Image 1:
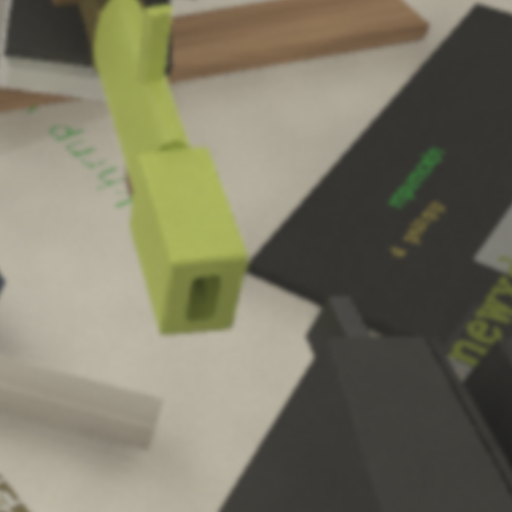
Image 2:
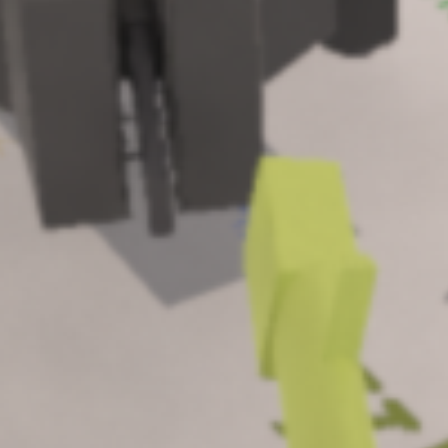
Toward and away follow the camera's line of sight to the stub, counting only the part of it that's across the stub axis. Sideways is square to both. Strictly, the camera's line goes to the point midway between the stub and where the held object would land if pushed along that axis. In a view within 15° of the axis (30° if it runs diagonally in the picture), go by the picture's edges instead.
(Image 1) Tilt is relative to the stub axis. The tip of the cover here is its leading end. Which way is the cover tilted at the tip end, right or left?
Left

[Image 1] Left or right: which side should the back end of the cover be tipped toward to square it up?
Left

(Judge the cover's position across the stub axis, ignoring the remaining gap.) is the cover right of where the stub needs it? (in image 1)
no
